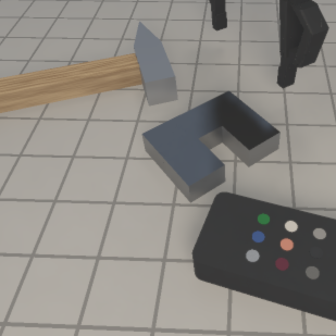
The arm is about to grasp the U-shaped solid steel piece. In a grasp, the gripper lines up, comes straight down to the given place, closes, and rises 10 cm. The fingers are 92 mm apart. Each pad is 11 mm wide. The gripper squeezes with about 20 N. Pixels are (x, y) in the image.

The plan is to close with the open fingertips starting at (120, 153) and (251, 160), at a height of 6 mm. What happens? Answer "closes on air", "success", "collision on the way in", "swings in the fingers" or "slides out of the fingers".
collision on the way in
